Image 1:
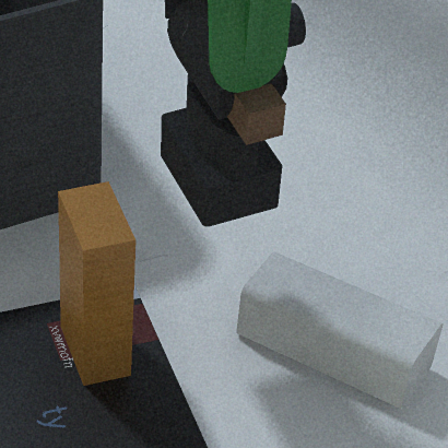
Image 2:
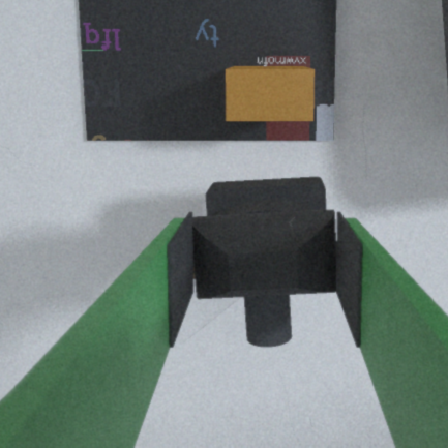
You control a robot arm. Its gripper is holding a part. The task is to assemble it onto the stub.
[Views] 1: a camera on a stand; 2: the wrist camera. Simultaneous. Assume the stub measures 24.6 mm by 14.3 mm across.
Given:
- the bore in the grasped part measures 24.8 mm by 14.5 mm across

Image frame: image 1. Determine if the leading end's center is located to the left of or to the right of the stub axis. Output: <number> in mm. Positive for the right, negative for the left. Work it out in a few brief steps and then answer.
Leading end at (218, 180), stub at (96, 215)
Gap along the axis ≈ 4.2 mm
Pushed straight on, it lands at (217, 192)
Its miss has a component of 119.5 px to the right
Scale that way ≈ 3.76 px/mm
Offset = 119.5 / 3.76 = 31.8 mm
Answer: 31.8

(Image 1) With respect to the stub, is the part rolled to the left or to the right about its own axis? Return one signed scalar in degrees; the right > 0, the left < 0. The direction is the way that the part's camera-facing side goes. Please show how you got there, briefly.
Across its leading end, its midline runs from (180, 190) to (255, 170)
Matched to the stub, that would run from (180, 188) to (256, 171)
So it's rolled about 3° to the right
Answer: 3

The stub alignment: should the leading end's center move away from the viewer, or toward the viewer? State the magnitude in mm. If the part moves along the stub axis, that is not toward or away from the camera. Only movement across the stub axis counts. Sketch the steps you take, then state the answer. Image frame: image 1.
Leading end at (218, 180), stub at (96, 215)
Gap along the axis ≈ 4.2 mm
Pushed straight on, it lands at (217, 192)
Its miss has a component of 27.3 px away from the viewer
Scale that way ≈ 2.47 px/mm
Offset = 27.3 / 2.47 = 11.1 mm
Answer: Toward, 11.1 mm

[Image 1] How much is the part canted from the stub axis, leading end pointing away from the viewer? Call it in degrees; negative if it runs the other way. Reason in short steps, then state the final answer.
If it were straight, the part would be seen about 50° from end-on
It's seen about 48° from end-on
Its back end leans 50 - 48 = 2° toward the viewer, so its leading end points away from the viewer
Answer: 2

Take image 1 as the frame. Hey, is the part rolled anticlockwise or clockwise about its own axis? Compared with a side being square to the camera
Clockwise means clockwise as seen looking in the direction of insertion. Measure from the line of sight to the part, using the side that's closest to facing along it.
Anticlockwise

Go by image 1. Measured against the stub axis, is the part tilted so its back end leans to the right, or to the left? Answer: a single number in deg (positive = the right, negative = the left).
-1

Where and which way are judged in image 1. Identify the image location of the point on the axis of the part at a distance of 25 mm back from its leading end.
(222, 105)

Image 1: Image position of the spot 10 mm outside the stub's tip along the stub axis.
(96, 186)

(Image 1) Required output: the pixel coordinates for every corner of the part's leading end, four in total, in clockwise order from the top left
(158, 153), (231, 134), (280, 207), (204, 229)

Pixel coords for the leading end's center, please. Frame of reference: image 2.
(268, 215)

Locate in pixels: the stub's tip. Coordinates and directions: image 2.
(269, 95)

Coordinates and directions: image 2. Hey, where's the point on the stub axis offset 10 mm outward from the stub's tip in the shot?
(270, 97)

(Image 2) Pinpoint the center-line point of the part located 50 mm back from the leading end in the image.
(263, 265)

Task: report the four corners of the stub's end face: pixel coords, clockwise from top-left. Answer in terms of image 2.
(225, 69), (314, 69), (313, 121), (226, 121)

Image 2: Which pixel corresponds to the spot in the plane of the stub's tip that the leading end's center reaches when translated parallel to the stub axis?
(268, 212)
